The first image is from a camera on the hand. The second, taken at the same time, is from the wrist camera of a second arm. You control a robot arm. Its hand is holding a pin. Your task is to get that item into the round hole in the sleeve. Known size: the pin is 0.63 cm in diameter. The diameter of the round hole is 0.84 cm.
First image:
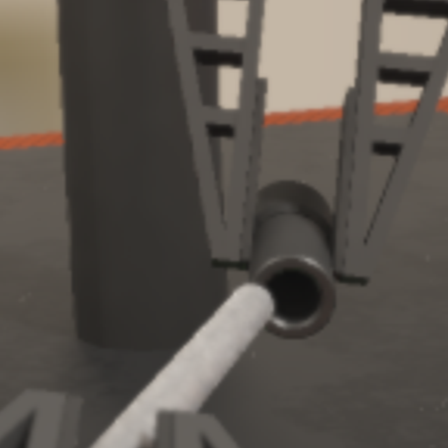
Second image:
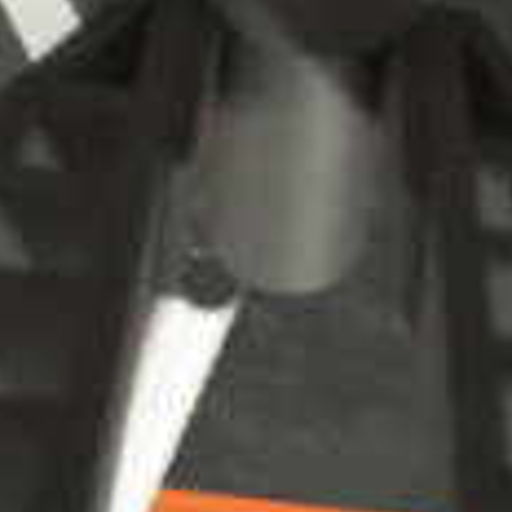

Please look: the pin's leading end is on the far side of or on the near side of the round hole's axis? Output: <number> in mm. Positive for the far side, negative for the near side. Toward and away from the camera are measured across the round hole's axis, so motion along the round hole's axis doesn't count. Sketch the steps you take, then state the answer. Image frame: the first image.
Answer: The first image: leading end at (252, 304), round hole at (292, 298)
The second image: leading end at (206, 282), round hole at (284, 227)
Let g be the gap along the axis, d the offset away from the first image's camera, and s the offset to the right in the first image
s ≈ -5.8 mm
In the first image it looks 0.9 mm out along the axis: 0.29 g + 0.96 d + 0.04 s = 0.9
In the second image it looks 5.2 mm out along the axis: 0.63 g - 0.77 d + 0.07 s = 5.2
Solving: g = 7.6 mm, d = -1.1 mm
So: -1.1

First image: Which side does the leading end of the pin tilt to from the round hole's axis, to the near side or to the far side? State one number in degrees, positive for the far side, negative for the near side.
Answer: 2

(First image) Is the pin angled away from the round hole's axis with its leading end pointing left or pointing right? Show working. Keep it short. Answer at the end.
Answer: Leading end at (252, 304)
50 mm back along its center line: (161, 410)
If it were straight, that would be at (248, 430)
The difference has a component of 87.1 px left
At about 8.57 px/mm, that's 87.1 / 8.57 = 10.2 mm
Its rear end leans asin(10.2 / 50) = 12° that way, so its leading end points right
So: right
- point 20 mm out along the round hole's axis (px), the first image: (294, 339)
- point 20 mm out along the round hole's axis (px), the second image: (266, 381)
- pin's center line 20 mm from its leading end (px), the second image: (147, 421)
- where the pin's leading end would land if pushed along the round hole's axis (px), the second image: (211, 222)
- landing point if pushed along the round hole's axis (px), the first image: (253, 290)

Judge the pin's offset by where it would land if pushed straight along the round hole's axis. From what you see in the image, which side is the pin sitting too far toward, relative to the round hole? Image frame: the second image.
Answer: The left

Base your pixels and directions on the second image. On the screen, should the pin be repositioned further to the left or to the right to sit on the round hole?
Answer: It should be repositioned further to the right.
